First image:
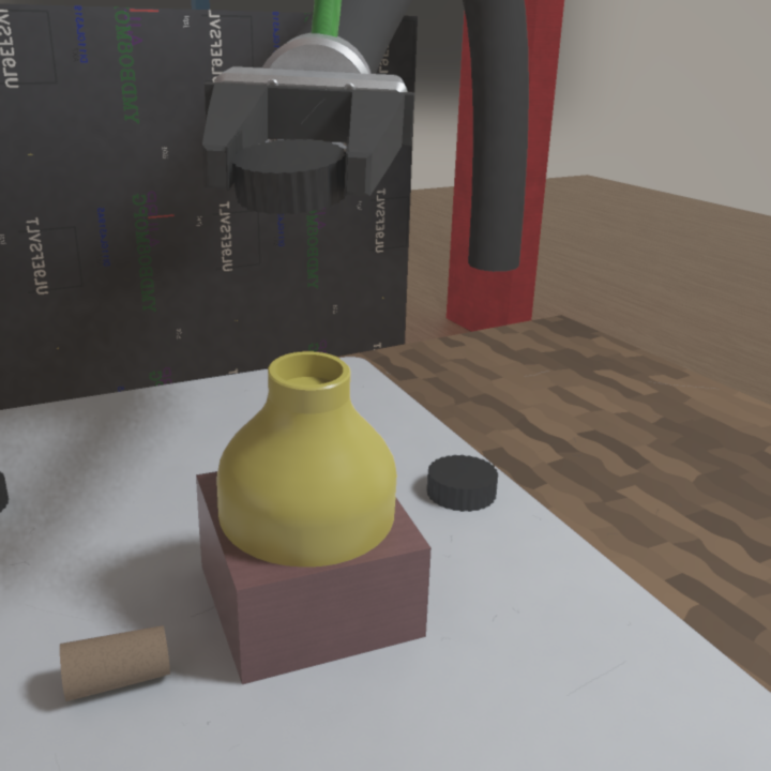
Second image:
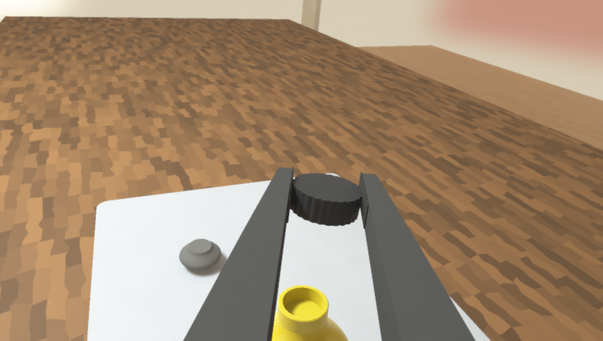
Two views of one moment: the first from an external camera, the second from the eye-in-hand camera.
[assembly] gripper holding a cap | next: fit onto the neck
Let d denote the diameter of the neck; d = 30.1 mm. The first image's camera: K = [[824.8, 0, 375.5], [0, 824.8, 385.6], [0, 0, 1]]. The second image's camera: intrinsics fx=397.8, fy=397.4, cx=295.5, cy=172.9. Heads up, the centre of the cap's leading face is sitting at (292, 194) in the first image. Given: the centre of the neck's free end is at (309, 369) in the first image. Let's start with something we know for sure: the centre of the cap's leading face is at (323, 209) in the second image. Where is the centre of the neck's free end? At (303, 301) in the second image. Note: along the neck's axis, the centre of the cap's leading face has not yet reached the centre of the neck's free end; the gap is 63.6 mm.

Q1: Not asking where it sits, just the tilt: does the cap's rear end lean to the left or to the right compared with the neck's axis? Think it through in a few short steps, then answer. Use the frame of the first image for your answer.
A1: Leading end at (292, 194)
10 mm back along its center line: (289, 164)
If it were straight, that would be at (292, 163)
The difference has a component of 2.8 px to the left
At about 3.14 px/mm, that's 2.8 / 3.14 = 0.9 mm
Its rear end leans asin(0.9 / 10) = 5° that way, so its leading end points to the right
Answer: left
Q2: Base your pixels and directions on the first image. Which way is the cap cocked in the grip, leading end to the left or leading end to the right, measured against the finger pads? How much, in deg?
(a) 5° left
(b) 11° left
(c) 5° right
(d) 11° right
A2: c
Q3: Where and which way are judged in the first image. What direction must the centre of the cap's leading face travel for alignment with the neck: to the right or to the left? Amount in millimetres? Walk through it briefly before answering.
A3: Leading end at (292, 194), neck at (309, 369)
Gap along the axis ≈ 63.6 mm
Pushed straight on, it lands at (291, 368)
Its miss has a component of 17.8 px to the left
Scale that way ≈ 2.77 px/mm
Offset = 17.8 / 2.77 = 6.4 mm
Answer: 6.4 mm right
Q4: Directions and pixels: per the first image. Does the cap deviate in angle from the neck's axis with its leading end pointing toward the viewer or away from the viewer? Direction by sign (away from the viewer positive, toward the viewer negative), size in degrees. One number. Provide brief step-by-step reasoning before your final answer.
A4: If it were straight, the cap would be seen about 75° from end-on
It's seen about 71° from end-on
Its rear end leans 75 - 71 = 4° toward the viewer, so its leading end points away from the viewer
Answer: +4
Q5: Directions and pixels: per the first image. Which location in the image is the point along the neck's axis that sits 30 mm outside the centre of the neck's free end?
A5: (310, 291)
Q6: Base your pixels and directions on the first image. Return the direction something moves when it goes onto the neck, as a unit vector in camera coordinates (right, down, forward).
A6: [-0.05, 0.88, 0.47]
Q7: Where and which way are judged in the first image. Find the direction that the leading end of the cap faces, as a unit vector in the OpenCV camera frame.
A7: [0.03, 0.84, 0.53]
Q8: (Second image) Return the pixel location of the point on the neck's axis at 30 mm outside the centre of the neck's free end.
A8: (306, 260)
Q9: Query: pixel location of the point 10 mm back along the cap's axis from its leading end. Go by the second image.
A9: (326, 191)
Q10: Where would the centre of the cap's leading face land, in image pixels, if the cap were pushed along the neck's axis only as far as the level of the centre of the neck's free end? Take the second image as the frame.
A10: (314, 302)
